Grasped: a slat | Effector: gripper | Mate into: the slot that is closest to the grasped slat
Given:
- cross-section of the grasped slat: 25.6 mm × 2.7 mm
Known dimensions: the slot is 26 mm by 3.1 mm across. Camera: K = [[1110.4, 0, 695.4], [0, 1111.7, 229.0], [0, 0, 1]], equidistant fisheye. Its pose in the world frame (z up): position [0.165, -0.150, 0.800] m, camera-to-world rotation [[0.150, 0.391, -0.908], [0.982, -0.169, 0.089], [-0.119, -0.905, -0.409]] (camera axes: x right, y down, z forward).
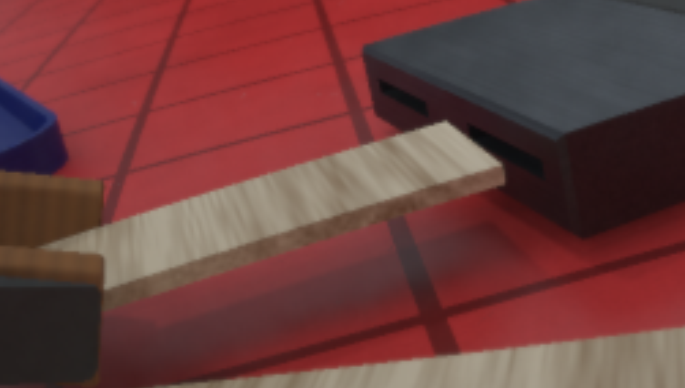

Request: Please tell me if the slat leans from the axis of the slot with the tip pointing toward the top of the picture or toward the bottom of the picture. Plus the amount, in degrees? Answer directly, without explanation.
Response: Down, 2°
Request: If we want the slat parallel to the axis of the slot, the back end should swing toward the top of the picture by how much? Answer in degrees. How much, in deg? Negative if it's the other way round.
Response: -2
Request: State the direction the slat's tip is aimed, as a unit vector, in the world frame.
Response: [-0.35, 0.94, 0.00]
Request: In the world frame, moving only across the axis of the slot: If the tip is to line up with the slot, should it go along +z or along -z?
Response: -z
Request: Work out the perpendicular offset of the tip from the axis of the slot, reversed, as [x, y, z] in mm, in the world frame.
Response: [-1.8, -0.9, -2.1]
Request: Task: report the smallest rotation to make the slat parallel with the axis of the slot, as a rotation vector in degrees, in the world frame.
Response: [0, 0, 5]
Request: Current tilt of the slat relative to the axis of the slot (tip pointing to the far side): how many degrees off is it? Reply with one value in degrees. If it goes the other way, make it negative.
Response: -5
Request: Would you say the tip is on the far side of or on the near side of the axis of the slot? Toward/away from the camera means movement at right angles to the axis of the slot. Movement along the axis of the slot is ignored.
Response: Near side
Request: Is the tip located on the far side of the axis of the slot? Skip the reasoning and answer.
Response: No
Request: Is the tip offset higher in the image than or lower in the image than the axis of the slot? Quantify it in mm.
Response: Higher, 1.3 mm
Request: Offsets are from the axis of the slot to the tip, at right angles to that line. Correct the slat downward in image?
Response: Yes
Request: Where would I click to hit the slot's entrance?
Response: (503, 149)
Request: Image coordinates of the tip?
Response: (475, 149)
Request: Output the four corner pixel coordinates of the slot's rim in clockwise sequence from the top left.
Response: (466, 122), (541, 160), (545, 181), (470, 141)
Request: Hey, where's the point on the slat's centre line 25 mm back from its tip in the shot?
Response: (306, 200)
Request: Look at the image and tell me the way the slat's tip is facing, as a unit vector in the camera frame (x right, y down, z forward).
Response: [0.87, -0.29, 0.40]
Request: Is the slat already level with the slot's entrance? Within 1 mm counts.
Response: No
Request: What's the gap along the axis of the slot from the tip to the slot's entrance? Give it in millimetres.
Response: 5.1 mm
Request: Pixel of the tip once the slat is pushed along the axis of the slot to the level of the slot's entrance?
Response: (506, 139)
